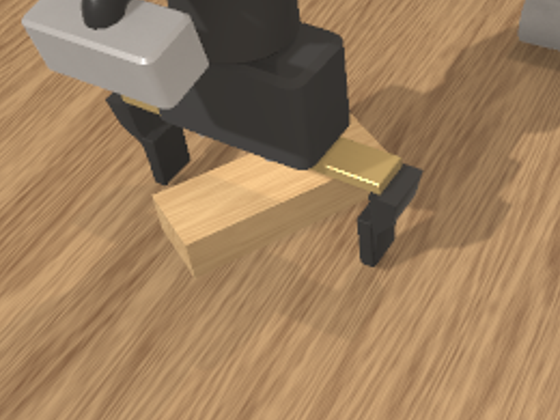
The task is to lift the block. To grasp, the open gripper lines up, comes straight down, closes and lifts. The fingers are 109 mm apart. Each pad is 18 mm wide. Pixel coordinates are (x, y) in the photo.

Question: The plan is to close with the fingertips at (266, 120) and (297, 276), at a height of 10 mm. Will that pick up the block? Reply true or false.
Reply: true
